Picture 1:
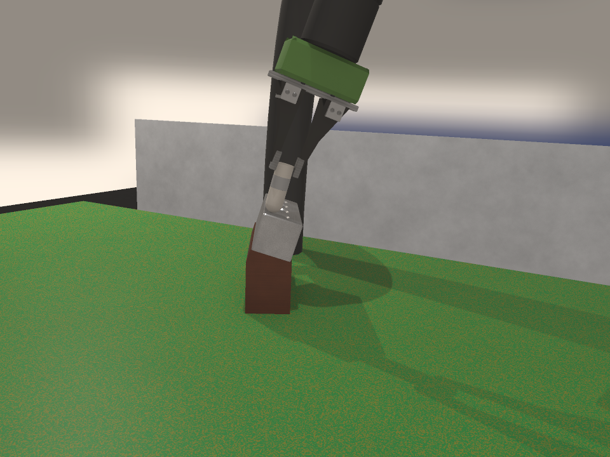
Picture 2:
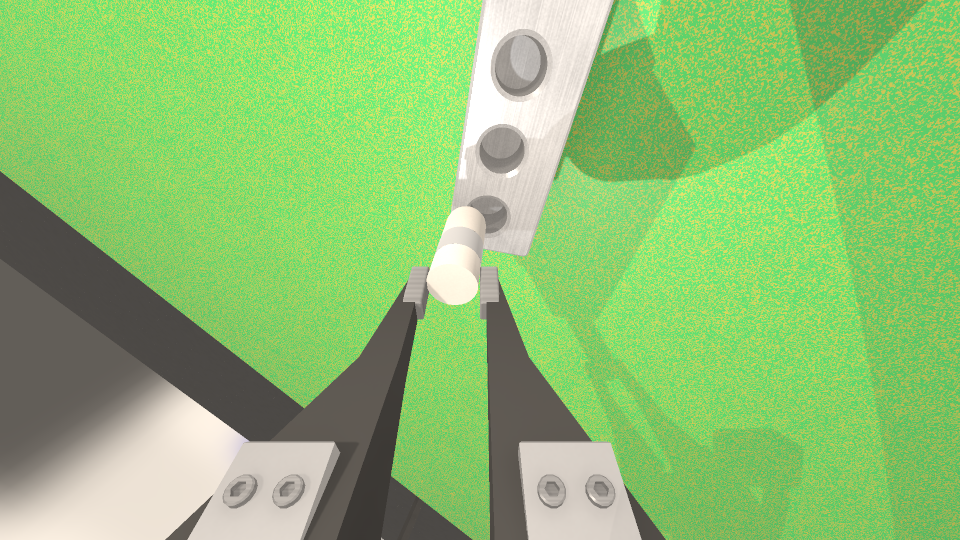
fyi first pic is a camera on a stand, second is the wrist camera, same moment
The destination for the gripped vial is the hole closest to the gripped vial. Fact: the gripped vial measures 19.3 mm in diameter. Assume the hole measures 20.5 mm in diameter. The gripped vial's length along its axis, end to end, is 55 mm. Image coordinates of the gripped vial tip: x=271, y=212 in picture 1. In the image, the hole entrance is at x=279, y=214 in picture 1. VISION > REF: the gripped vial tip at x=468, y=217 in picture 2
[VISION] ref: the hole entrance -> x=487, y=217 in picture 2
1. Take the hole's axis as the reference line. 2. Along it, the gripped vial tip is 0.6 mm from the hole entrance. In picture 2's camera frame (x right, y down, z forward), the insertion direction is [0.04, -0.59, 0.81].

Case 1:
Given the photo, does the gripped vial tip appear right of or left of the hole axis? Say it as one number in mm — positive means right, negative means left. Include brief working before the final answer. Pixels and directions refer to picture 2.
Leading end at x=468, y=217, hole at x=487, y=217
Gap along the axis ≈ 0.6 mm
Pushed straight in, it lands at x=468, y=216
Its miss has a component of 18.9 px left
Scale that way ≈ 1.96 px/mm
Offset = 18.9 / 1.96 = 9.6 mm
So: -9.6

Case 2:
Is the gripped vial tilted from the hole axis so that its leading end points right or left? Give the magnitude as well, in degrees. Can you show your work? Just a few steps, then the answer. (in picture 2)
Leading end at x=468, y=217
50 mm back along its center line: x=454, y=276
If it were straight, that would be at x=459, y=277
The difference has a component of 5.1 px left
At about 2.62 px/mm, that's 5.1 / 2.62 = 1.9 mm
Its back end leans asin(1.9 / 50) = 2° that way, so its leading end points right
So: 2° right

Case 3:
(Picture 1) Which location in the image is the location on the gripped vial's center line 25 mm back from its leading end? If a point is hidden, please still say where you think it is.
x=277, y=190

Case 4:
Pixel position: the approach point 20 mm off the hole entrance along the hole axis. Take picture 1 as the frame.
x=285, y=198

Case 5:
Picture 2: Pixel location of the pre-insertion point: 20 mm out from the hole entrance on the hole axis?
x=486, y=237

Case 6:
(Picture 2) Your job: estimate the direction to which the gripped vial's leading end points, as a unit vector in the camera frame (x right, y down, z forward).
[0.08, -0.59, 0.81]

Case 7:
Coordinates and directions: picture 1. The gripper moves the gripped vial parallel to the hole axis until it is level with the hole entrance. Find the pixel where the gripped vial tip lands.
x=271, y=212
